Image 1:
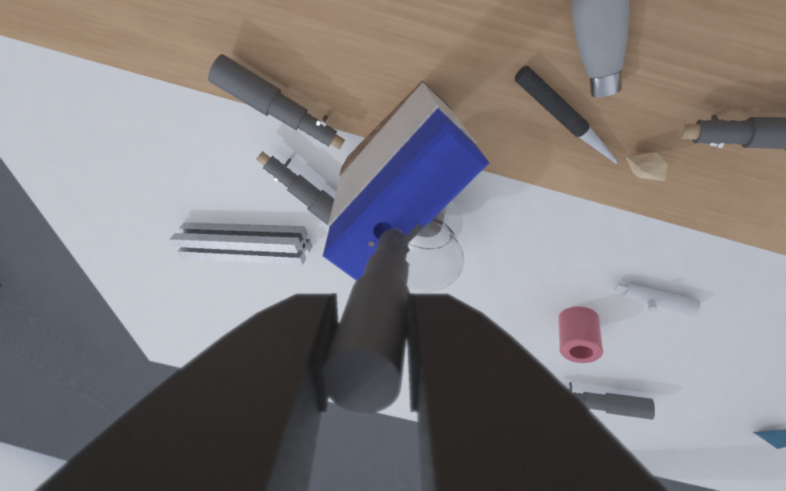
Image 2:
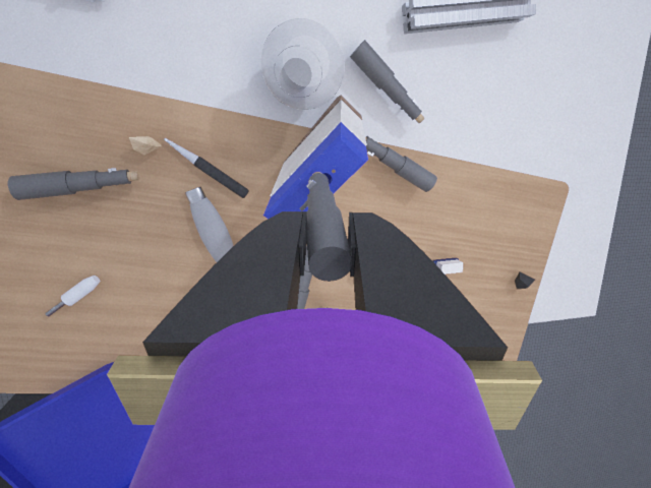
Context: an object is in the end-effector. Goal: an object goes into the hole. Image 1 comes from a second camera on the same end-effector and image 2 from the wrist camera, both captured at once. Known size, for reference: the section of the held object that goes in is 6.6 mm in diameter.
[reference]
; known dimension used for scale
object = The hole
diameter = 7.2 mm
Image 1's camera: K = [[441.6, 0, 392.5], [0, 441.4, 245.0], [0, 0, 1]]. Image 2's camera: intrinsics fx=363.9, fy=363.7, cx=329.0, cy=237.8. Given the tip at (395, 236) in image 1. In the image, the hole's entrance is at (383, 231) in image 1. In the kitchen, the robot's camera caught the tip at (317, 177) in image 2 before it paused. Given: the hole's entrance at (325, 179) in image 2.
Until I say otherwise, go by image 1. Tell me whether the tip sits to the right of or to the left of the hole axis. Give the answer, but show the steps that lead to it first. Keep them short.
Tip at (395, 236), hole at (383, 231)
Gap along the axis ≈ 1.3 mm
Pushed straight in, it lands at (394, 235)
Its miss has a component of 11.5 px to the right
Scale that way ≈ 2.83 px/mm
Offset = 11.5 / 2.83 = 4.1 mm
Answer: Right
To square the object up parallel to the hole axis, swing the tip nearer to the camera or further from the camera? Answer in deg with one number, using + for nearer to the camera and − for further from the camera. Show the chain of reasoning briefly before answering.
If it were straight, the object would be seen about 26° from end-on
It's seen about 23° from end-on
Its rear end leans 26 - 23 = 3° nearer to the camera, so its tip points further from the camera
Answer: +3
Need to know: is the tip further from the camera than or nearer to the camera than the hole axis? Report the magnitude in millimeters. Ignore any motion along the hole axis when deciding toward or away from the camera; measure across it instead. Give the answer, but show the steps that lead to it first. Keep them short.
Image 1: tip at (395, 236), hole at (383, 231)
Image 2: tip at (317, 177), hole at (325, 179)
Let g be the gap along the axis, d the offset away from image 1's camera, and s the offset to the right in image 1
s ≈ 4.1 mm
In image 1 it looks 2.0 mm out along the axis: 0.43 g + 0.9 d - 0.03 s = 2.0
In image 2 it looks -0.6 mm out along the axis: 0.36 g - 0.92 d + 0.11 s = -0.6
Solving: g = 1.4 mm, d = 1.7 mm
Answer: Further, 1.7 mm
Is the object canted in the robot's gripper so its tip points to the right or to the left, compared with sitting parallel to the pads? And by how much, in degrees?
Right, 5°
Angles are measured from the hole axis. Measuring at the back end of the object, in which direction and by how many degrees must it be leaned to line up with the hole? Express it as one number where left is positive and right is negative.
-7°
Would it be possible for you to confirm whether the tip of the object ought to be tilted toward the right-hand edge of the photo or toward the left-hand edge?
It ought to be tilted toward the left-hand edge.
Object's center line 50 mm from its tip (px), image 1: (376, 313)
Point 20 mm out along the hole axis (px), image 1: (383, 259)
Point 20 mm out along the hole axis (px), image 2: (323, 194)
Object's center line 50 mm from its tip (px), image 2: (325, 227)
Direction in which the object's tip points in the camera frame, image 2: [-0.09, -0.56, 0.82]
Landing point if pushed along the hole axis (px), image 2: (317, 176)
